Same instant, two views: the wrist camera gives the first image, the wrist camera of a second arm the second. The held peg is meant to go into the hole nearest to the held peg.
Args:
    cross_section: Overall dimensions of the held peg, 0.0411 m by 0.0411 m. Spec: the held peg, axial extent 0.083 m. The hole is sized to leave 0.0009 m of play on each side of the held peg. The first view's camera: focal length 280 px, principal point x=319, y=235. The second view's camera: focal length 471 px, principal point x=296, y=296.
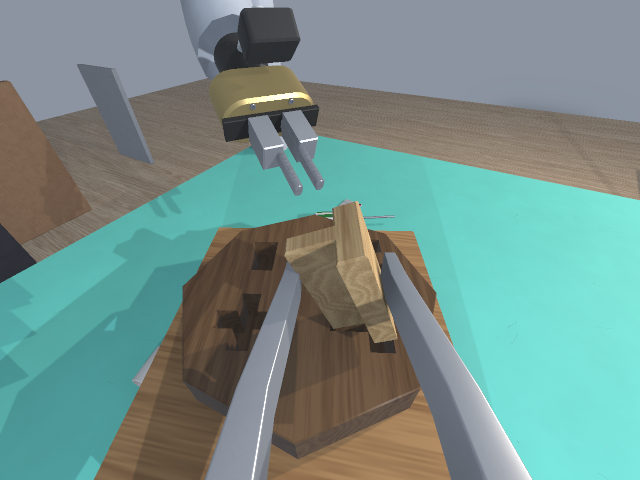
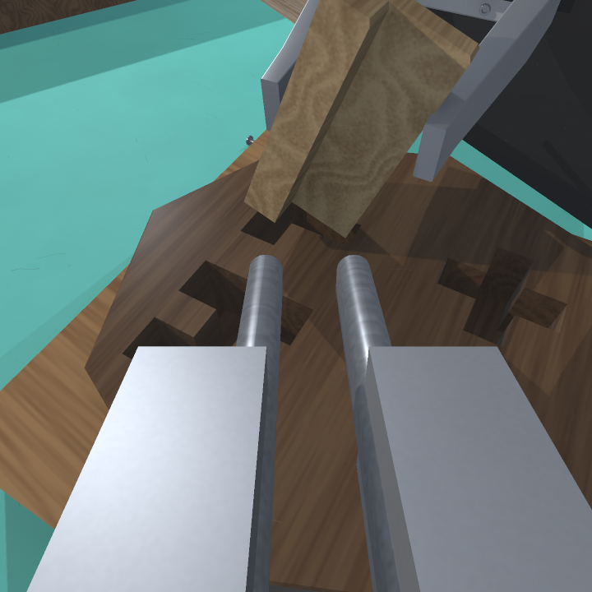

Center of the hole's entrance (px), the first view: x=360, y=323
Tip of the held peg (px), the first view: x=361, y=316
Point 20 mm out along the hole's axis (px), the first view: x=363, y=306
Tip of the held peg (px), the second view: x=308, y=203
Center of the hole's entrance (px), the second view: x=309, y=217
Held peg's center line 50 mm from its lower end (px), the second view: x=362, y=107
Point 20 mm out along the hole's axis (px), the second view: x=310, y=180
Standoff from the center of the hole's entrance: 8 mm
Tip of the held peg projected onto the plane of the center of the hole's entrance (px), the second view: x=308, y=217
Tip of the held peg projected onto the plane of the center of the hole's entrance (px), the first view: x=360, y=322

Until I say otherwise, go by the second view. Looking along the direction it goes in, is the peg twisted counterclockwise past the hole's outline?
Yes.

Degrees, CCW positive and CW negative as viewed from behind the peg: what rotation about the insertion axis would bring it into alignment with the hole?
-2°

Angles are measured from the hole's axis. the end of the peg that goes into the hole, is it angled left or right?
left

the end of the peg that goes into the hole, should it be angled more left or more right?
right

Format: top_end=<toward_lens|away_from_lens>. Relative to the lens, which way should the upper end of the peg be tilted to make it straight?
top_end=away_from_lens

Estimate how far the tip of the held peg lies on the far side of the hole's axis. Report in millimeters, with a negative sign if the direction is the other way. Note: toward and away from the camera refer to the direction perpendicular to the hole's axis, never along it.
0

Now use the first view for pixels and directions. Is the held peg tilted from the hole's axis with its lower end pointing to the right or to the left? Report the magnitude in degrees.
Right, 18 degrees
